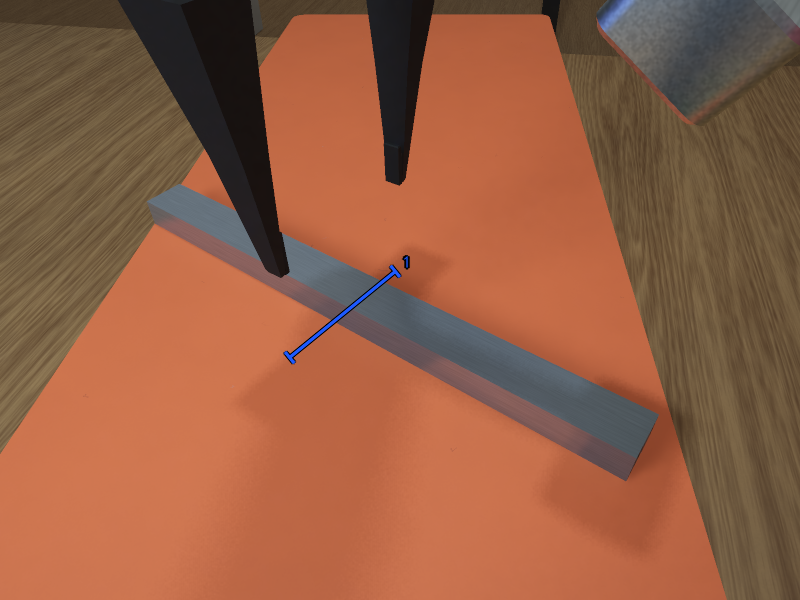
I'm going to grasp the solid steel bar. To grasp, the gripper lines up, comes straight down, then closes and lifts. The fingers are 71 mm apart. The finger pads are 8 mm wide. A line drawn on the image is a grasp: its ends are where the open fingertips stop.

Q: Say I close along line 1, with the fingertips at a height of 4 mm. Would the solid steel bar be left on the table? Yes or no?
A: No

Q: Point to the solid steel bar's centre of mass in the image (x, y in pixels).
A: (350, 297)
